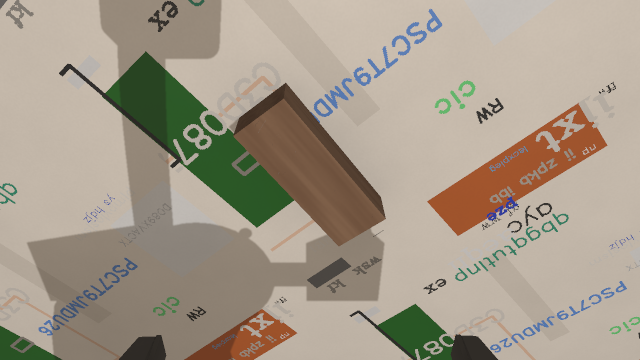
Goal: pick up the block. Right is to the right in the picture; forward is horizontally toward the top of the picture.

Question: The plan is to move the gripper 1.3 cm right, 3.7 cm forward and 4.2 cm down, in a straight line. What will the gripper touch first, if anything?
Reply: Nothing

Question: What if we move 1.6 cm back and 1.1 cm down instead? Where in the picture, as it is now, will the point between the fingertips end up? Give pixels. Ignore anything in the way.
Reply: (310, 349)

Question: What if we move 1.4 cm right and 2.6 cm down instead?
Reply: (355, 274)

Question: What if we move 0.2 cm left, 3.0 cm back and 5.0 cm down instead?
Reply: (306, 290)
